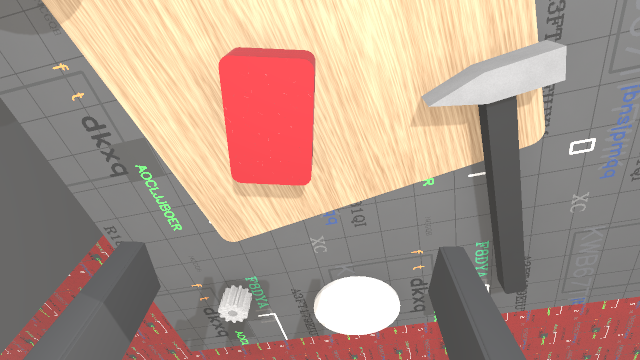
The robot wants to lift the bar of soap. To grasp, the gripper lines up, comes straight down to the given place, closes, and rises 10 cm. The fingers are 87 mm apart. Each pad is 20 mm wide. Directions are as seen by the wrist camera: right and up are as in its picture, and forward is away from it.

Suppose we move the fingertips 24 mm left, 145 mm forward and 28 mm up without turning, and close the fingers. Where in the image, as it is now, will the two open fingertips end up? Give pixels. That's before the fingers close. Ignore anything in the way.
[218, 178] and [334, 179]

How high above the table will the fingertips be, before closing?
15 mm

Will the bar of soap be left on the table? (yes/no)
no
